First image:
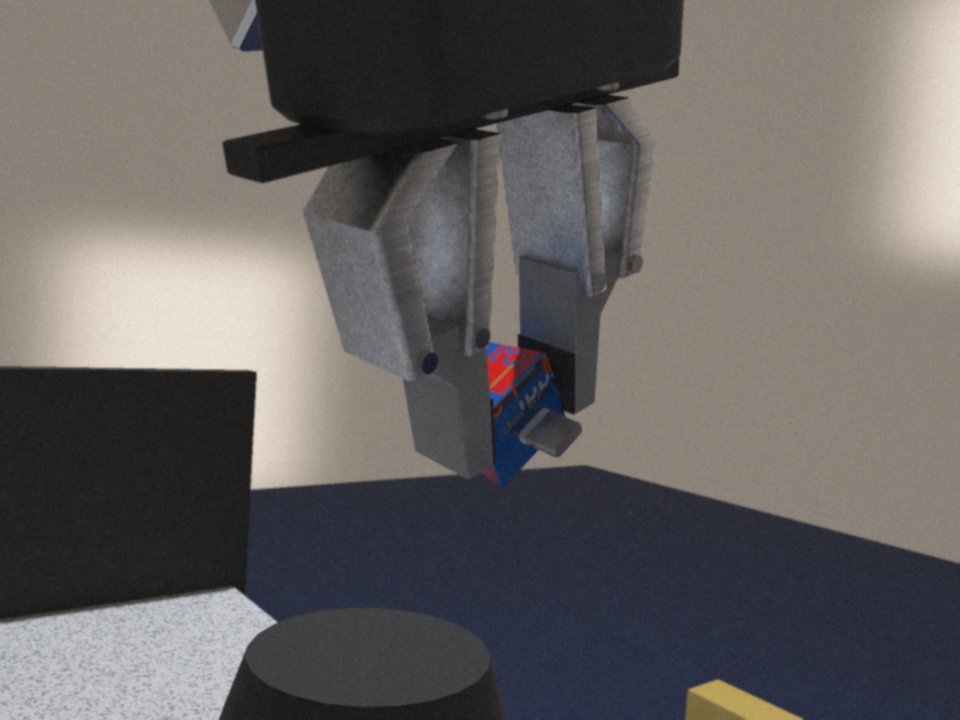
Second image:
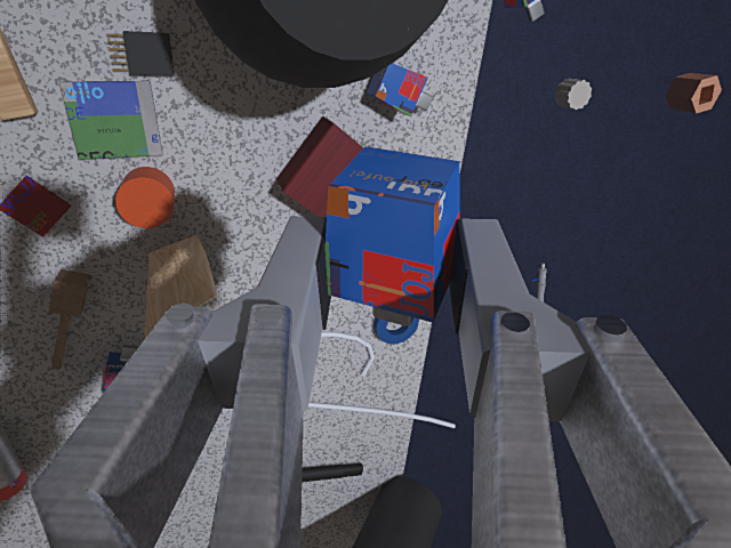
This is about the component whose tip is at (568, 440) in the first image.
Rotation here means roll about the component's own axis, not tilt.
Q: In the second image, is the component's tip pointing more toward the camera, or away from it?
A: away
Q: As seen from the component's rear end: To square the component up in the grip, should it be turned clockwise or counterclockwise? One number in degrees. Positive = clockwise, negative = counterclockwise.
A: -19
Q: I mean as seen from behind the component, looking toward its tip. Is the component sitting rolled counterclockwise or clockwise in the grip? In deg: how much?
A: clockwise, 19°
